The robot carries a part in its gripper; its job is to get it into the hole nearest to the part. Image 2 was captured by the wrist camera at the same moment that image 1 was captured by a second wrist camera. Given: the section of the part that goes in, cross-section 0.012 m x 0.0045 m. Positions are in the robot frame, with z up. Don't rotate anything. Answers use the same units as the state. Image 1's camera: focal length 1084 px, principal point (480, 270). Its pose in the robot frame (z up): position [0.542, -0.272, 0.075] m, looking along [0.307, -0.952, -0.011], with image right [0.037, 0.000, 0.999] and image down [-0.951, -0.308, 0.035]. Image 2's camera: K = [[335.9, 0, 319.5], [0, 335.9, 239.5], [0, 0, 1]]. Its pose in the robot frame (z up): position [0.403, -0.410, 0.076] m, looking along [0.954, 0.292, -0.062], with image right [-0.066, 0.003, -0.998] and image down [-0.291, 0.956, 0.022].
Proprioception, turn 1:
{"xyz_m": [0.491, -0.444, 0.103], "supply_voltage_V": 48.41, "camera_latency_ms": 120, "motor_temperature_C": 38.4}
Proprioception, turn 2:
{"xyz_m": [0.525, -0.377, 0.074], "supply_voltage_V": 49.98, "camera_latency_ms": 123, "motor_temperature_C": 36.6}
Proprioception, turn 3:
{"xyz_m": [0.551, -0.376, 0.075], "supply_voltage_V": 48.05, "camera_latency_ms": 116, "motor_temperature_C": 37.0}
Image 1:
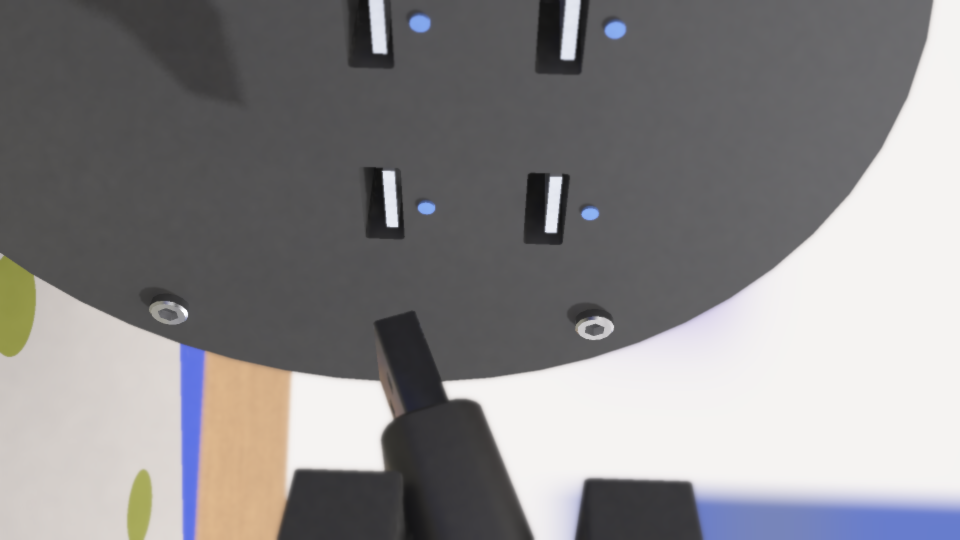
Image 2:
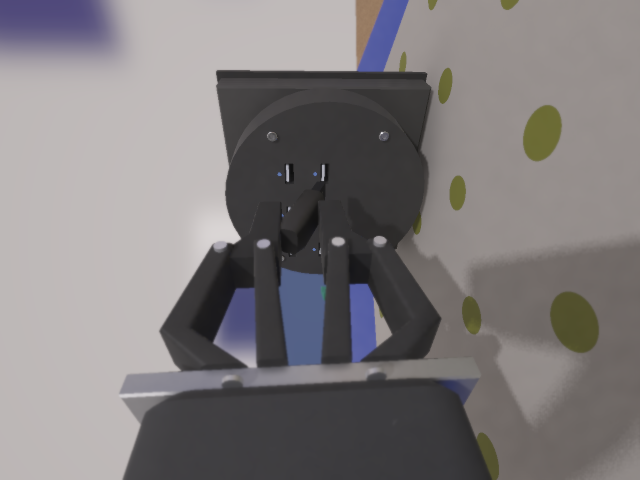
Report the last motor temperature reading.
37.0 C
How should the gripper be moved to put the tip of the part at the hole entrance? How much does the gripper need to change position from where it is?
[0.019, -0.007, -0.003]
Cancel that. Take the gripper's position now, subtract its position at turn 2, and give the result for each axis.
[0.026, 0.001, 0.001]
